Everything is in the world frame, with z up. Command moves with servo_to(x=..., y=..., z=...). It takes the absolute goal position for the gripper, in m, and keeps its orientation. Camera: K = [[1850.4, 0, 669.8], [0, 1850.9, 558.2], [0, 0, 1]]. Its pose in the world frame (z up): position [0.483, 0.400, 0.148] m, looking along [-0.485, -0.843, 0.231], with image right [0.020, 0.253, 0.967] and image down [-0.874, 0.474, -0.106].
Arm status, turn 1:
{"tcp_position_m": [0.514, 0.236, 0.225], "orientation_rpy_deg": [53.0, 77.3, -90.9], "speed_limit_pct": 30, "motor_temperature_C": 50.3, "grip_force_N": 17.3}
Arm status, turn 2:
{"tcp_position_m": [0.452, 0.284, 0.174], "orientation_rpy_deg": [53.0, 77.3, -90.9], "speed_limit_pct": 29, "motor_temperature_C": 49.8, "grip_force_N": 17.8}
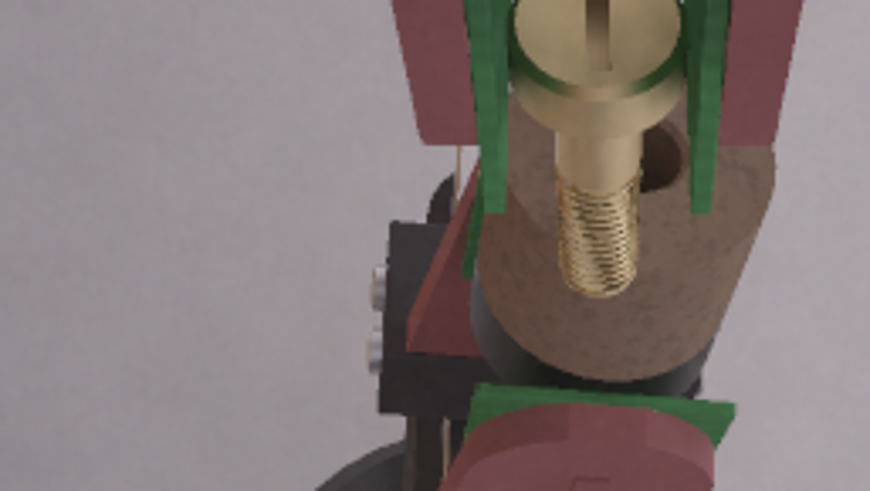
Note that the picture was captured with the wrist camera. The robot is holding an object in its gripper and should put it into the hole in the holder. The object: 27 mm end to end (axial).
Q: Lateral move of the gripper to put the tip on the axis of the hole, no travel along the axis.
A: servo_to(x=0.458, y=0.276, z=0.179)
